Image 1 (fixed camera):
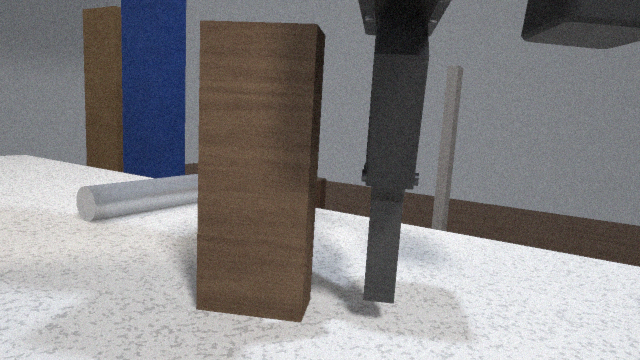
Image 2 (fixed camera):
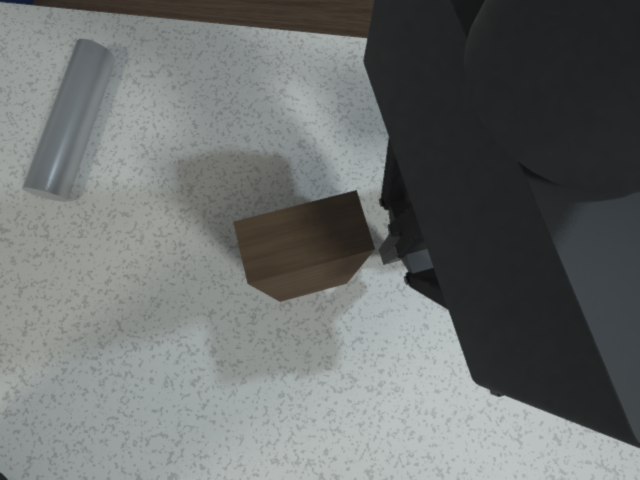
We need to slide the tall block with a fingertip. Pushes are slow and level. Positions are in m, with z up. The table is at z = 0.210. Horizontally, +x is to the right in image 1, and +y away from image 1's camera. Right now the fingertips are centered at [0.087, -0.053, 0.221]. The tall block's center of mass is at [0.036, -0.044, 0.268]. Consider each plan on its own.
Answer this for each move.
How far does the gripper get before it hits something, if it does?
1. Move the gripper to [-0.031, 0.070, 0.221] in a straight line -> About 0.027 m
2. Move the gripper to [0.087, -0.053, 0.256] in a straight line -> All the way
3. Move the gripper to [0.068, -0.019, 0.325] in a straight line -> All the way
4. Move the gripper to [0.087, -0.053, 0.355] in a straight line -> All the way
